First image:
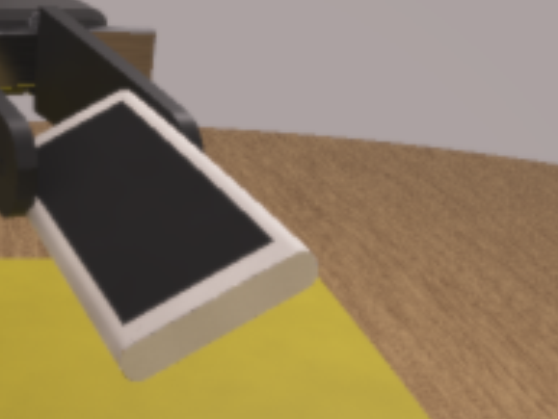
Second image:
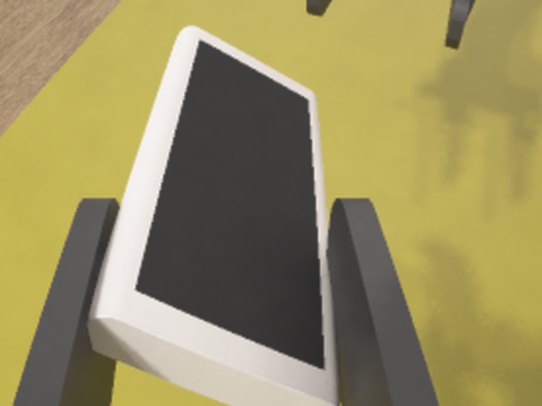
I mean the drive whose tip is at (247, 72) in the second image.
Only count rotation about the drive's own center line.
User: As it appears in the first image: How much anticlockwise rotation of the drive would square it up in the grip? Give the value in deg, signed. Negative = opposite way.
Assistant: -30
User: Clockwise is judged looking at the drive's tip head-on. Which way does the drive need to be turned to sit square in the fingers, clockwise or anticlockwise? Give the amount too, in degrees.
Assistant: 30° clockwise
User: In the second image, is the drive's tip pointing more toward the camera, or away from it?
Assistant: Away
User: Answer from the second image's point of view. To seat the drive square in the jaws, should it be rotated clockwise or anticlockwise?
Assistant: Anticlockwise
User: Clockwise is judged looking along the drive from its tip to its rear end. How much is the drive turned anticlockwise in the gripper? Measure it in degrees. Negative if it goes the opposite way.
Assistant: 30
